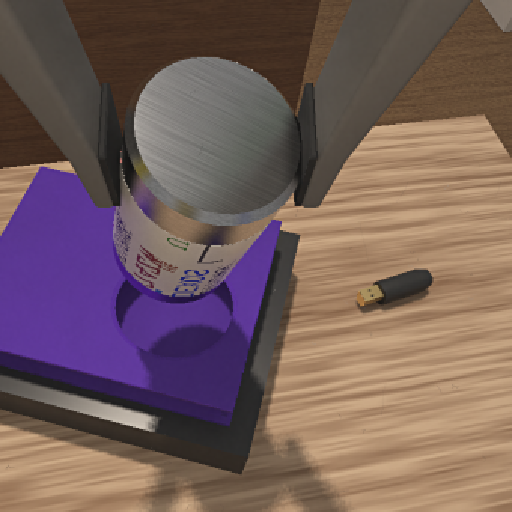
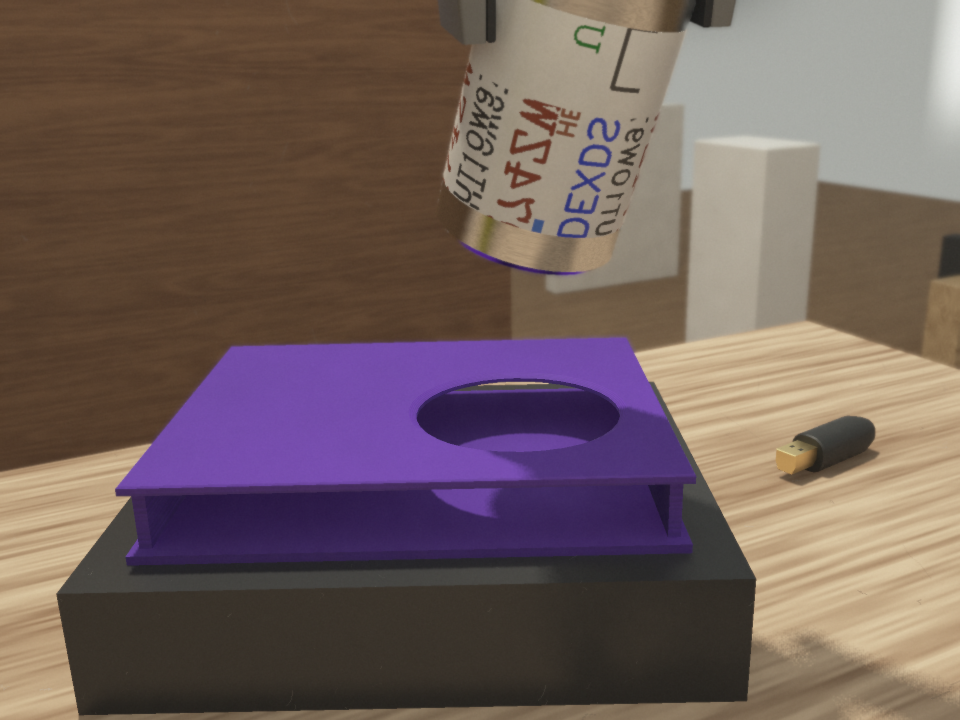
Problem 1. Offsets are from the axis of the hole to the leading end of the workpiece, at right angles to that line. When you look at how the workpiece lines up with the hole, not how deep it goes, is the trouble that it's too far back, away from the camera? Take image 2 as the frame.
No
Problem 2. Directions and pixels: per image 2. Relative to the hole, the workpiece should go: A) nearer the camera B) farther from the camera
B
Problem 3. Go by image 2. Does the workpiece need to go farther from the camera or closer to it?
Farther from the camera, by 4.6 mm.
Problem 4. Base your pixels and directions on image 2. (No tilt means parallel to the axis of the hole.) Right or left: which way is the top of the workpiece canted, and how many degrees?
Right, 15 degrees
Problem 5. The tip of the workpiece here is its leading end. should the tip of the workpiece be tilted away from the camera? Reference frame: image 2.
no
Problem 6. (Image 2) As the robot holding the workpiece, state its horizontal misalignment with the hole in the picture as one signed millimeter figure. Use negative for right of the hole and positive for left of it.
-1.9 mm
